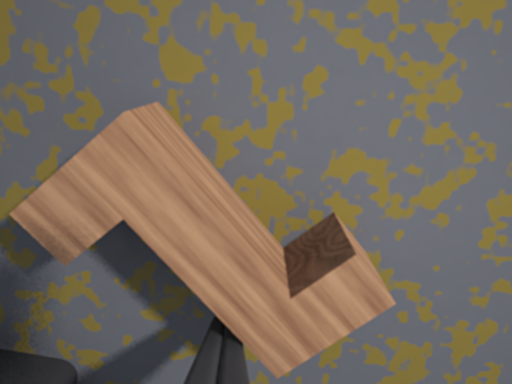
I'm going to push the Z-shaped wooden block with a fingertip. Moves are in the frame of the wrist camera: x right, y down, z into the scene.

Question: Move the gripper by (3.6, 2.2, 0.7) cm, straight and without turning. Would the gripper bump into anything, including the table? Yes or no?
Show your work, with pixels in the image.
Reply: Path of the gripper's tip: (226, 319) to (344, 382)
Height above the table: 1.2 cm to 1.2 cm
After 0.4 cm, a finger hits the Z-shaped wooden block at (258, 358).
Answer: Yes
